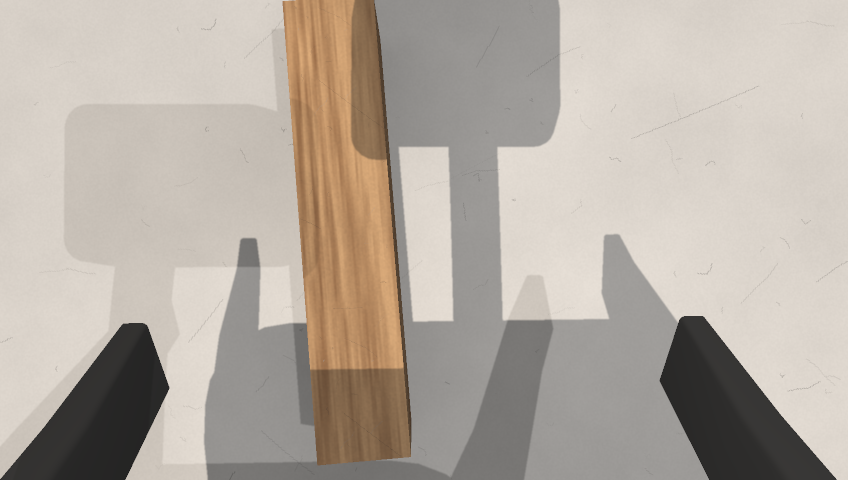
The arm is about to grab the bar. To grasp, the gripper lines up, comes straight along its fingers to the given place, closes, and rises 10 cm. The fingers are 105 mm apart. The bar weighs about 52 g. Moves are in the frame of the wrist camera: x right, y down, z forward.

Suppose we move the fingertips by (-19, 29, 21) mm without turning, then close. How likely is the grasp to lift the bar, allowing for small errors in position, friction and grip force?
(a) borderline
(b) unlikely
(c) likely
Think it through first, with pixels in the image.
Open fingertips: (121, 459) and (553, 452)
Their height above the table: 36 mm
Way in: clear.
Between the pads: nothing. They close 3 mm short of it.
Answer: b

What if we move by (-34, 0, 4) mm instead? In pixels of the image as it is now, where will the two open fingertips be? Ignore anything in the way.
(9, 353) and (502, 347)

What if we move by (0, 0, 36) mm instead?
(222, 329) and (610, 324)
